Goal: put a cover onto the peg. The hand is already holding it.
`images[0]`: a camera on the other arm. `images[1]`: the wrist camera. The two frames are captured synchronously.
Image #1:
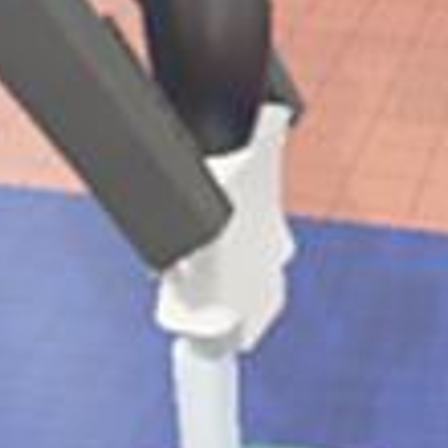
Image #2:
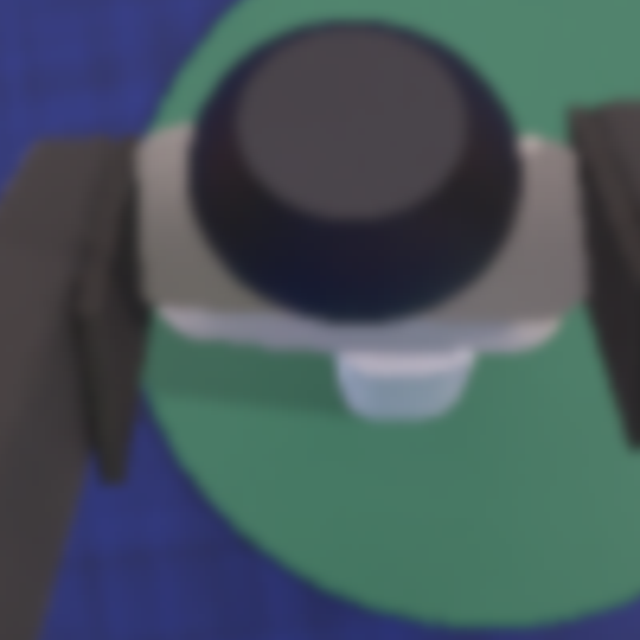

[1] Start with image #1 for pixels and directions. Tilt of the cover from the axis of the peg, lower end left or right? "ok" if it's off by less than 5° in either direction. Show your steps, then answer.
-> Lower end at x=231, y=320
50 mm back along its center line: x=211, y=71
If it were straight, that would be at x=222, y=72
The difference has a component of 11.3 px left
At about 5.33 px/mm, that's 11.3 / 5.33 = 2.1 mm
Its top leans asin(2.1 / 50) = 2° that way, so its lower end points right
So: ok
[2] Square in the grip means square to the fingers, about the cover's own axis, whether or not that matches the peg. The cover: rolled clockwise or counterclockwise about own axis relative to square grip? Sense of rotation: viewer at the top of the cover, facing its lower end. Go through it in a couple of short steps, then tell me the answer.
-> Across its lower end, its midline runs from x=197, y=314 to x=266, y=327
Square in the fingers, that would run from x=195, y=316 to x=267, y=325
So it's rolled about 6° clockwise
So: Clockwise
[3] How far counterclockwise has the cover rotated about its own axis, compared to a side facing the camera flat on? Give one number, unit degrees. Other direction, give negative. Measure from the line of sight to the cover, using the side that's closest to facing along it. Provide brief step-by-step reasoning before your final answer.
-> Across its lower end, its midline runs from x=197, y=314 to x=266, y=327
Square to the camera, that would run from x=193, y=322 to x=268, y=318
So it's rolled about 26° clockwise
So: -26
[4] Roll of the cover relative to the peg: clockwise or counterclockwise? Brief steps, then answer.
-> Across its lower end, its midline runs from x=197, y=314 to x=266, y=327
Matched to the peg, that would run from x=195, y=316 to x=267, y=325
So it's rolled about 6° clockwise
So: Clockwise
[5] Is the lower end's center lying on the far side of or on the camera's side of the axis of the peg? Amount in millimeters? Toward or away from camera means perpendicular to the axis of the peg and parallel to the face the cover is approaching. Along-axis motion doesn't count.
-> Far side, 3.0 mm
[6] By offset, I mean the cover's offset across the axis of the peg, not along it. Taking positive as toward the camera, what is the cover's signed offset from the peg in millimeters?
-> -3.0 mm
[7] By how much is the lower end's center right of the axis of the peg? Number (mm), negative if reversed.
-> 6.4
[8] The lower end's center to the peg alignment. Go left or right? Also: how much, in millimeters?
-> Left, 6.4 mm
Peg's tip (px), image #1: x=204, y=343
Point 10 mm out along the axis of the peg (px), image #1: x=201, y=301
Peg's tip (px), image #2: x=407, y=322
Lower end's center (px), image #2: x=361, y=276
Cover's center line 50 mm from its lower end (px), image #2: x=356, y=201
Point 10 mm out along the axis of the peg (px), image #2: x=408, y=309
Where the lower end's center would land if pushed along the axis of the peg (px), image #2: x=361, y=282
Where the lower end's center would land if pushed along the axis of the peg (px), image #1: x=231, y=335
